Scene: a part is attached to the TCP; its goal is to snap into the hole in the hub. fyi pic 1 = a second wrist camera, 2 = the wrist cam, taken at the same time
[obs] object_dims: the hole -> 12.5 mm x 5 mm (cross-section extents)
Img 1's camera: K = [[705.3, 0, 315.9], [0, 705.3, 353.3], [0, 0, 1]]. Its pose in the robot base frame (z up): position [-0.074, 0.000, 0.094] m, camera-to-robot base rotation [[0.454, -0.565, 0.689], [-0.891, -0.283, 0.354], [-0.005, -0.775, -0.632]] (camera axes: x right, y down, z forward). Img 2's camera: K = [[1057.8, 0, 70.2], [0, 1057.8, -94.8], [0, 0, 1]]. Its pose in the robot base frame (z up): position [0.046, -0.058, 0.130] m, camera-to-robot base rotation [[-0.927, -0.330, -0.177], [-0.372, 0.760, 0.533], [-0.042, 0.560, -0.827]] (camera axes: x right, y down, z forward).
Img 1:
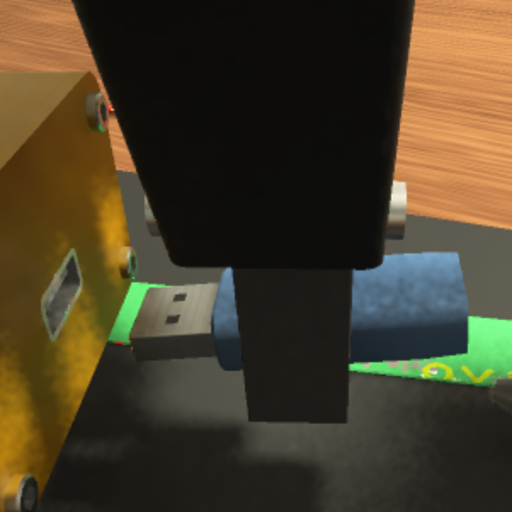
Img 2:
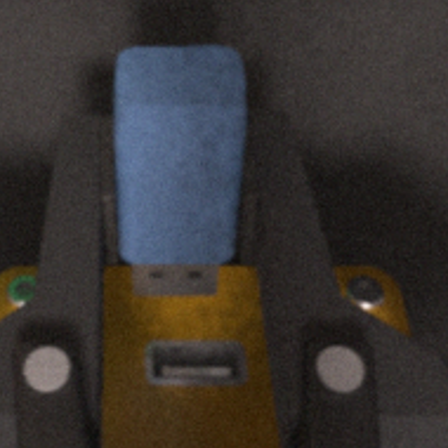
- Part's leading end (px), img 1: [141, 323]
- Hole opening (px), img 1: [62, 293]
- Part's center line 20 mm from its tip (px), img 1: [278, 314]
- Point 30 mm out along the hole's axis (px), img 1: [284, 297]
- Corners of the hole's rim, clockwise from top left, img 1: [72, 253], [80, 283], [52, 336], [42, 305]
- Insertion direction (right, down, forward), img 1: [-1.00, -0.02, 0.03]
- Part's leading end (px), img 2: [174, 282]
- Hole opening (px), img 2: [195, 362]
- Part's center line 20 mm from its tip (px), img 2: [176, 201]
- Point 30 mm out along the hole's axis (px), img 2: [198, 224]
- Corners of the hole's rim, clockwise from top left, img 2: [151, 346], [238, 347], [241, 379], [152, 378]
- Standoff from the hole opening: 9 mm
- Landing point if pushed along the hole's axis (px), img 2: [174, 319]
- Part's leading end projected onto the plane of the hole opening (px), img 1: [80, 322]
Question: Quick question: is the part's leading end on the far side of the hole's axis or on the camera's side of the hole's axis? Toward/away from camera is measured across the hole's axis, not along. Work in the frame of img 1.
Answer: Far side
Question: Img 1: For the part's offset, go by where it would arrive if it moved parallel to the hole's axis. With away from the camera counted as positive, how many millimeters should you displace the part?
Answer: -6 mm
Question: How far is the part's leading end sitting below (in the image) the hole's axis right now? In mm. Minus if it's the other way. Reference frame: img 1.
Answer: 4
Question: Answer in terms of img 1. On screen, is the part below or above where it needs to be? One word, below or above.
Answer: below
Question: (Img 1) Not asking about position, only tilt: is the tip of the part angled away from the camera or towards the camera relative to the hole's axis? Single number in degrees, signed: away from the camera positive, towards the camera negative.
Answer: 4
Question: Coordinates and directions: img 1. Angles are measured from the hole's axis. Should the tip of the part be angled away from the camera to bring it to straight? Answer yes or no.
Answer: no
